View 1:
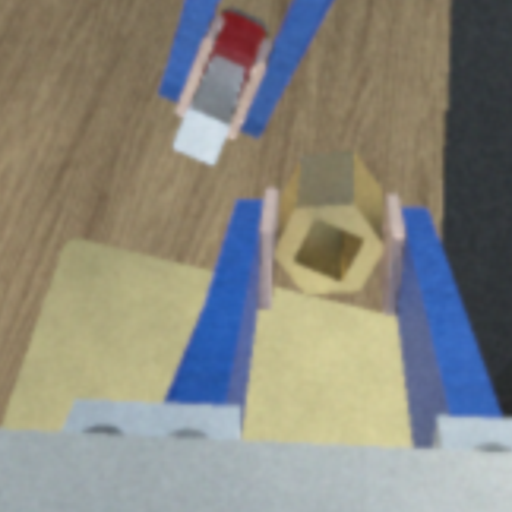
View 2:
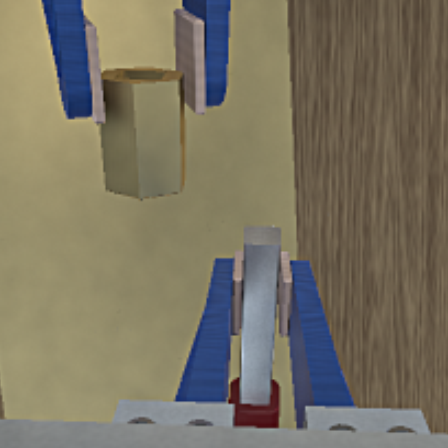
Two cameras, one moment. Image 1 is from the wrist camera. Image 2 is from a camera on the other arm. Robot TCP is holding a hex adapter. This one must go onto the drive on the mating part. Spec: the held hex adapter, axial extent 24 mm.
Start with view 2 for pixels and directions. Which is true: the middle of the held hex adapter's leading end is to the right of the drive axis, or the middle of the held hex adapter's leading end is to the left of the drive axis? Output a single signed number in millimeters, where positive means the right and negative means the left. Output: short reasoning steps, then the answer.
Leading end at (146,184), drive at (262,235)
Gap along the axis ≈ 15.3 mm
Pushed straight on, it lands at (151,242)
Its miss has a component of 111.3 px to the left
Scale that way ≈ 3.94 px/mm
Offset = 111.3 / 3.94 = 28.2 mm
Answer: -28.2
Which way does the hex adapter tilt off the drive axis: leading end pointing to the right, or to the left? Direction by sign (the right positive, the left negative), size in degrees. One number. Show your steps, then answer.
Leading end at (146,184)
20 mm back along its center line: (142,95)
If it were straight, that would be at (140,97)
The difference has a component of 1.1 px to the right
At about 4.63 px/mm, that's 1.1 / 4.63 = 0.2 mm
Its tail end leans asin(0.2 / 20) = 1° that way, so its leading end points to the left
Answer: -1
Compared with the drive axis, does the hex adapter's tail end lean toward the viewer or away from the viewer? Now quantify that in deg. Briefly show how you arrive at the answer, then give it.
If it were straight, the hex adapter would be seen about 66° from end-on
It's seen about 71° from end-on
Its tail end leans 71 - 66 = 5° away from the viewer, so its leading end points toward the viewer
Answer: 5° away
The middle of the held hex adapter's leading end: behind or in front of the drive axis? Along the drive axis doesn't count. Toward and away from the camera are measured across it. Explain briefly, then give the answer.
View 2: leading end at (146,184), drive at (262,235)
View 1: leading end at (331,193), drive at (201,137)
Let g be the gap along the axis, d the offset away from view 2's camera, and s the offset to the right in view 2
s ≈ -28.2 mm
In view 2 it looks 10.5 mm out along the axis: 0.87 g + 0.48 d + 0.05 s = 10.5
In view 1 it looks 0.4 mm out along the axis: 0.3 g + 0.95 d + 0.05 s = 0.4
Solving: g = 15.3 mm, d = -2.9 mm
Answer: In front
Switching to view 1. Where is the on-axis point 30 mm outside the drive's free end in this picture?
(183,184)
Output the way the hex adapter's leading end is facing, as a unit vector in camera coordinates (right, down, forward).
[0.04, -0.54, 0.84]
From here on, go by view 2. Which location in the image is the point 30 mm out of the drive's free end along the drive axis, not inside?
(268,117)
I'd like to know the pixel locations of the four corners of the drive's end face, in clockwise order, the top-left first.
(244,225), (280,226), (281,245), (243,244)
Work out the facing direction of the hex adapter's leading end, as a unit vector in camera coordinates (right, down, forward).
[-0.02, 0.85, 0.53]
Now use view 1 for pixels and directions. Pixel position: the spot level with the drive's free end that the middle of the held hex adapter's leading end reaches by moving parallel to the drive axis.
(330,168)
